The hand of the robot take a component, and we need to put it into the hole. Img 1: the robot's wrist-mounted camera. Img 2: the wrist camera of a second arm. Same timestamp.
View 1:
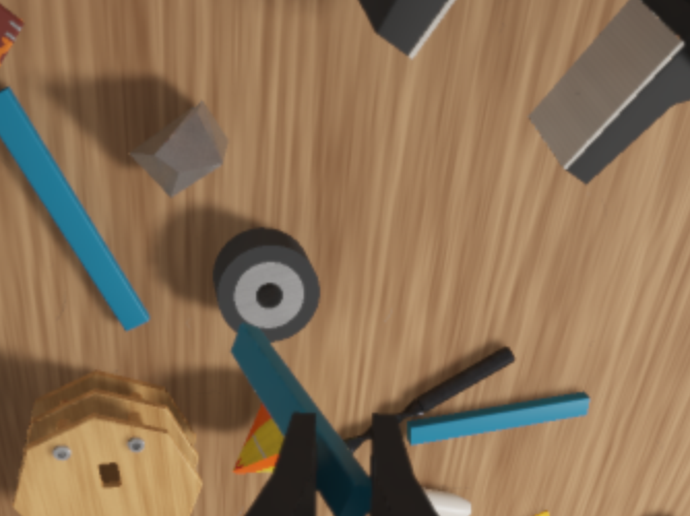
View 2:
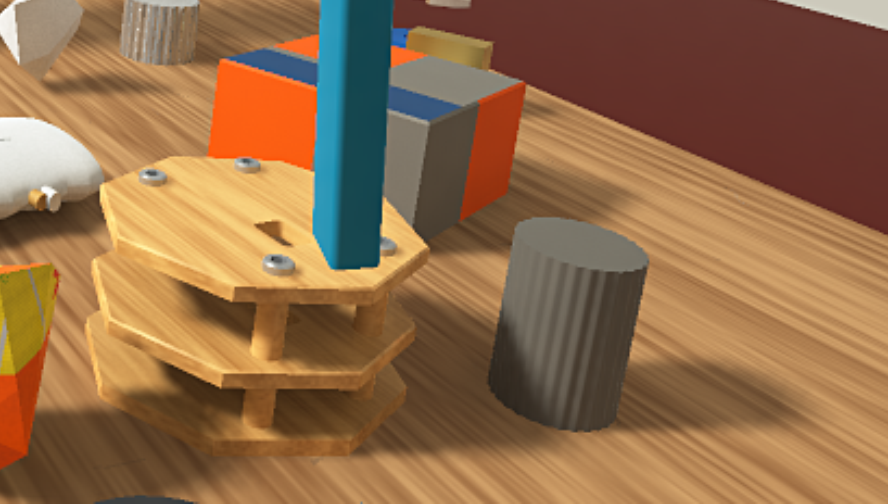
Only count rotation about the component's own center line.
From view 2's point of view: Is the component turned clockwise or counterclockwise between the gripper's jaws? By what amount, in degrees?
25° clockwise
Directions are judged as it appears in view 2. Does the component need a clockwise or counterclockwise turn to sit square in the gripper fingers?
counterclockwise
